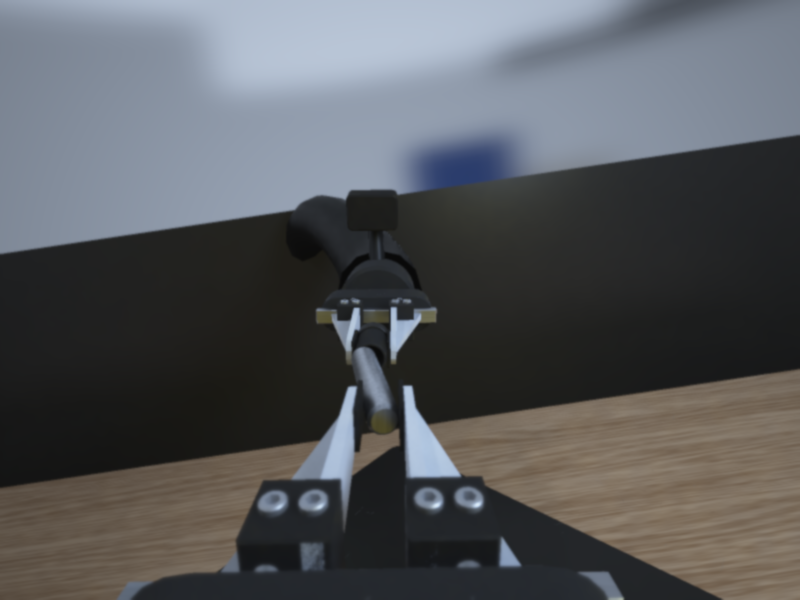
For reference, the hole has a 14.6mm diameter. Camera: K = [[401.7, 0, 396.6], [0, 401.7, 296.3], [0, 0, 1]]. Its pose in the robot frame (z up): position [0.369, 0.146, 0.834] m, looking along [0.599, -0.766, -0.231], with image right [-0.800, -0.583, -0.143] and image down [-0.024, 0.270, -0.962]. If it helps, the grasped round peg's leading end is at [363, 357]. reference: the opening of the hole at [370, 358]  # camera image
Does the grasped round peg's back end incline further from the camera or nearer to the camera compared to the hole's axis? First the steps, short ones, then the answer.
Leading end at [363, 357]
50 mm back along its center line: [378, 404]
If it were straight, that would be at [353, 408]
The difference has a component of 6.6 px nearer to the camera
At about 2.48 px/mm, that's 6.6 / 2.48 = 2.7 mm
Its back end leans asin(2.7 / 50) = 3° that way, so its leading end points further from the camera
Answer: nearer
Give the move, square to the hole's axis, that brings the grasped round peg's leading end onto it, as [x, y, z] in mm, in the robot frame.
[-1.6, -1.2, -5.8]
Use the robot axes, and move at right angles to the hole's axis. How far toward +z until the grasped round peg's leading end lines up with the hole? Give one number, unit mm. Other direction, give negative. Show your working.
Move to the right ≈ 3.7 mm, along [-0.76, -0.57, -0.31]
Move further from the camera ≈ 4.9 mm, along [0.24, 0.19, -0.95]
z: 3.7 × -0.31 + 4.9 × -0.95 = -5.8 mm
Answer: -5.8
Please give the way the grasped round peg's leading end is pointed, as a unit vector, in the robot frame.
[0.74, -0.67, 0.00]
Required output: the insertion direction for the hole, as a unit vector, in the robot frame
[0.60, -0.80, -0.01]
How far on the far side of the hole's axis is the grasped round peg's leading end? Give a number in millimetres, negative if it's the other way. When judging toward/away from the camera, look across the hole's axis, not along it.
-4.9
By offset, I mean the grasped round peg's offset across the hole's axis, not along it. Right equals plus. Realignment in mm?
3.7 mm
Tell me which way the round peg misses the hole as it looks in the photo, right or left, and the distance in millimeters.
Left, 3.7 millimeters
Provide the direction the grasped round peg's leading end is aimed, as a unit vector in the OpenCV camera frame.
[-0.20, -0.20, 0.96]
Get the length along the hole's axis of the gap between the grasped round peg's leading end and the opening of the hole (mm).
12.5
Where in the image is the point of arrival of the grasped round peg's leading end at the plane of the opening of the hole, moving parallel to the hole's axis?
[364, 348]
